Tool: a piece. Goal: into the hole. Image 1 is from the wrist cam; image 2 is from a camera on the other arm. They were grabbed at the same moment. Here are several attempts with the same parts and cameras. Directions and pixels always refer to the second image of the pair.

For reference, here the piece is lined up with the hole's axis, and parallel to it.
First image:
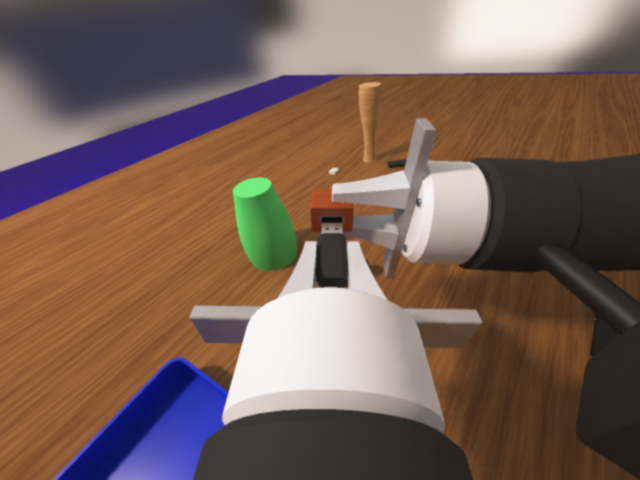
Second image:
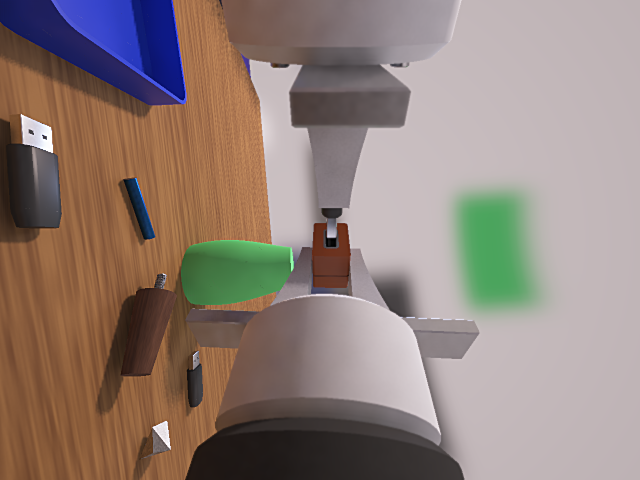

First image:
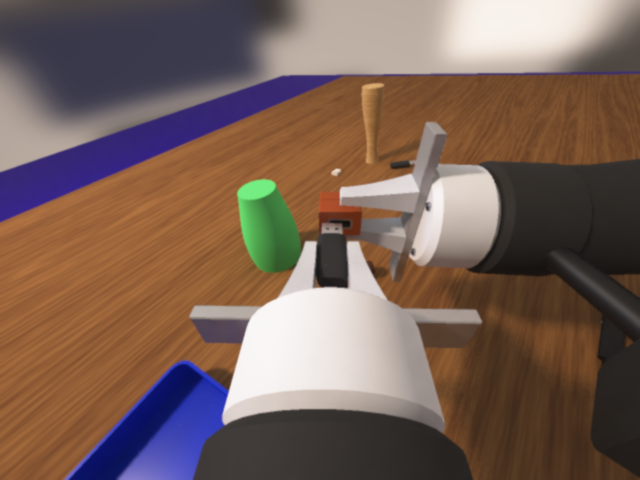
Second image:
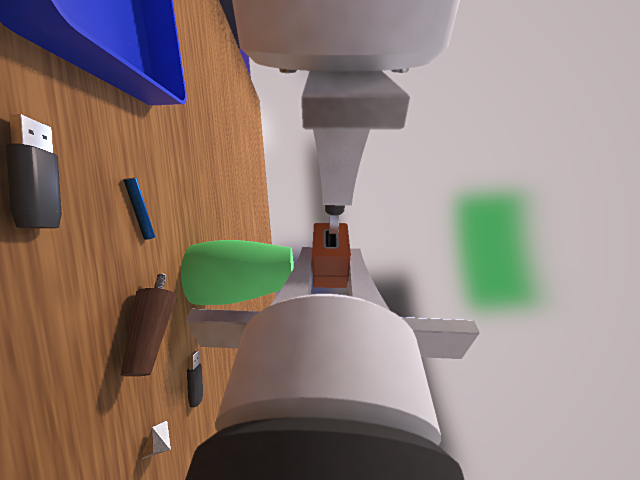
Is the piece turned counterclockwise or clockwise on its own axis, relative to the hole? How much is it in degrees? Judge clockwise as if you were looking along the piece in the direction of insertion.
Clockwise, 2.0 degrees

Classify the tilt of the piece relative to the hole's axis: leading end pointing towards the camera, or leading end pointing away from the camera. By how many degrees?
0.0 degrees

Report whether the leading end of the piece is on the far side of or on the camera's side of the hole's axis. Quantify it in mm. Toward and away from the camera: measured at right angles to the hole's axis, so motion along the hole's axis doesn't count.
Far side, 4.9 mm
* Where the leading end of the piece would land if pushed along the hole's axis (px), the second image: [333, 232]
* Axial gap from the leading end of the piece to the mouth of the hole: 3.7 mm
